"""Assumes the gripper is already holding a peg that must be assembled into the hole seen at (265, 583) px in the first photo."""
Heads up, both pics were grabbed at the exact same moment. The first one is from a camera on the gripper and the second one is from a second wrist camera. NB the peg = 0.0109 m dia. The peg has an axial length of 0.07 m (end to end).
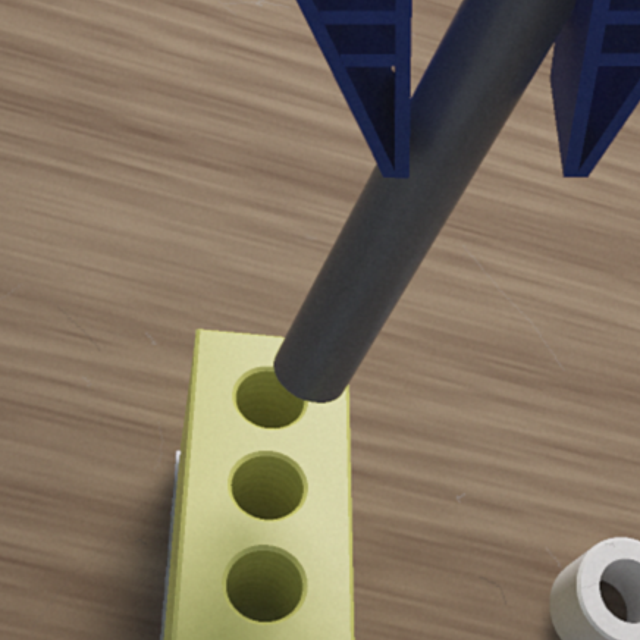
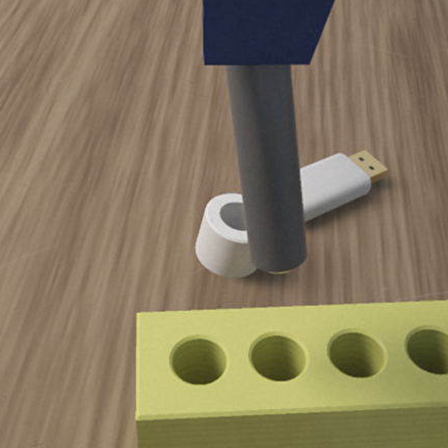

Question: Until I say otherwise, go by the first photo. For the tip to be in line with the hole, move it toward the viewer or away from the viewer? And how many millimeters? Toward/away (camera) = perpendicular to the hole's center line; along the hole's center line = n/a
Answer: 18 mm toward
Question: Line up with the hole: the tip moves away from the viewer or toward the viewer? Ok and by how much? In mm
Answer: 18 mm toward
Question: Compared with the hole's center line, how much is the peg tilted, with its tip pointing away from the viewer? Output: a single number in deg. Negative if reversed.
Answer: -10.0
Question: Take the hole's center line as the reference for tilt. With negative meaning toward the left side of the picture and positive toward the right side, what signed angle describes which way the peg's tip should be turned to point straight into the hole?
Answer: +10.1°
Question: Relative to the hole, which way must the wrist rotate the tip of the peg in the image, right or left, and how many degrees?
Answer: Right, 10.1 degrees
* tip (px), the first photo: (306, 378)
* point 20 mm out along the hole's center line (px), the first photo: (283, 520)
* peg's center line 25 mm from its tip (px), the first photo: (377, 253)
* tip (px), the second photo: (279, 260)
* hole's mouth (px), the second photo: (357, 352)
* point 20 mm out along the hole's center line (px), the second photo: (370, 290)
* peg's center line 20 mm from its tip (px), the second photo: (269, 168)
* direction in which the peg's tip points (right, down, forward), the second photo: [0.13, 0.88, 0.46]
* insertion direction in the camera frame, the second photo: [0.00, 0.77, 0.64]
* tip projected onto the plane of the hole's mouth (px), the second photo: (270, 349)
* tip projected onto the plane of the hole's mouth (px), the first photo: (279, 477)
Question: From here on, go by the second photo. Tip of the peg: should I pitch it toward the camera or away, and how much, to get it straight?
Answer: Away, 9.7°
